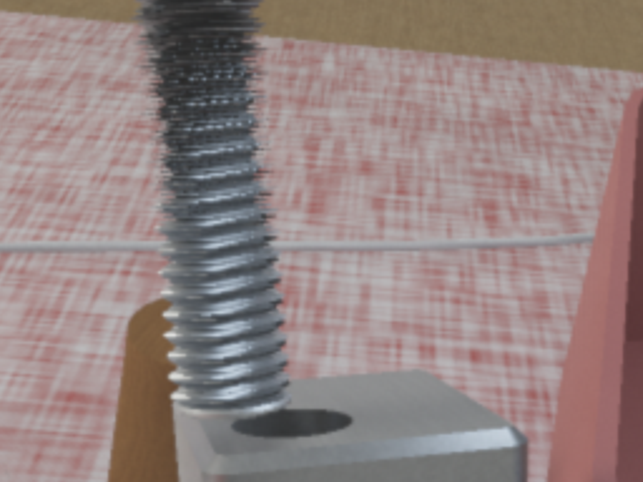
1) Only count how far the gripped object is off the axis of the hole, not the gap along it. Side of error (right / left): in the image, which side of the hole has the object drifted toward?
Left
